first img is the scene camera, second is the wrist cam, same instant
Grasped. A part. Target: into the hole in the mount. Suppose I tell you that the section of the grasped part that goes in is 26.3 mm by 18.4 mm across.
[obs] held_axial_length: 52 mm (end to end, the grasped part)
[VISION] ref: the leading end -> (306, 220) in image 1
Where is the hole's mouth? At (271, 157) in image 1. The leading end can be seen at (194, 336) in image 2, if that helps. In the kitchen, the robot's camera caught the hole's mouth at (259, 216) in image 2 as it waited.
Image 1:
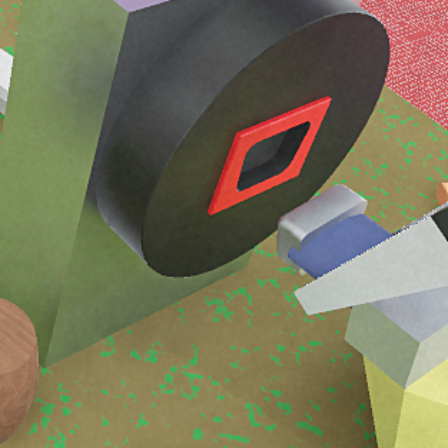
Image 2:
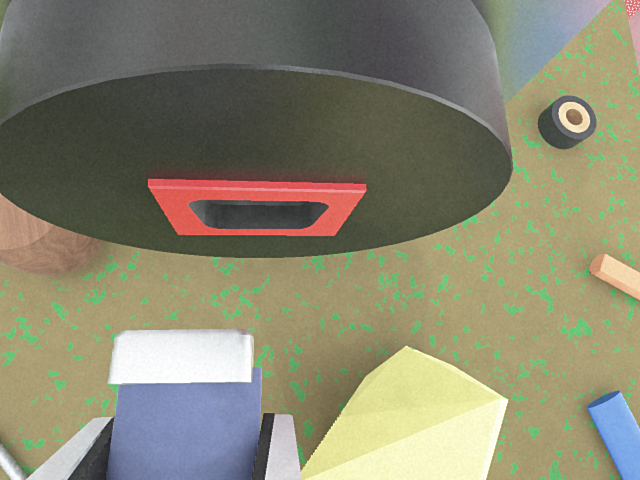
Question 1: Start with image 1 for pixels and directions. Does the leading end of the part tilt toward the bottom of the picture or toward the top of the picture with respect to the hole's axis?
Down
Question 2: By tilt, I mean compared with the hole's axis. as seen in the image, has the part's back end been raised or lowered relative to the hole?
it's been raised.
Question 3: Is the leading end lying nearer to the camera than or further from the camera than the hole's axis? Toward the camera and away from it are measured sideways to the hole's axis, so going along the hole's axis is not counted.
Nearer
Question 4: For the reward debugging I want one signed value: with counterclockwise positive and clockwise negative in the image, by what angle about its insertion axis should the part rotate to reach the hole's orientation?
-10°
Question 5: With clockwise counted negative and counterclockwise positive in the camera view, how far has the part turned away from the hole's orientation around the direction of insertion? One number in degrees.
+10°
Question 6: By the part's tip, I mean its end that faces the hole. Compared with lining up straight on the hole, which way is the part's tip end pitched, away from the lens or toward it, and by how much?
Away from the lens, 6°
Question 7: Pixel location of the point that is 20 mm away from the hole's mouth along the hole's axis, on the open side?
(318, 196)
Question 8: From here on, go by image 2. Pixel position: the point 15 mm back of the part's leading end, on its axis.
(188, 414)
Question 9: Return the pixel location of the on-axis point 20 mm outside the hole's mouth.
(259, 304)
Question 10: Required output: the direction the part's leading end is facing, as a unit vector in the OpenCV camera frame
[-0.01, -0.94, 0.35]
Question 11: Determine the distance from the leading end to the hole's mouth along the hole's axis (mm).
26 mm
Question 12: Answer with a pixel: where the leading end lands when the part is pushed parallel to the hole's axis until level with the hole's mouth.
(199, 214)
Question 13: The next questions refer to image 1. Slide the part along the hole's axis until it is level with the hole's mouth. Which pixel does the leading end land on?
(243, 167)
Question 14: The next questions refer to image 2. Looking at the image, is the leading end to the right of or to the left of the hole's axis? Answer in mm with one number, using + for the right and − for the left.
-13
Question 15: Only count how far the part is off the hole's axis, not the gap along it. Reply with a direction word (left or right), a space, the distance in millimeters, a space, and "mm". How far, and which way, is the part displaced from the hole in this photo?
left 13 mm
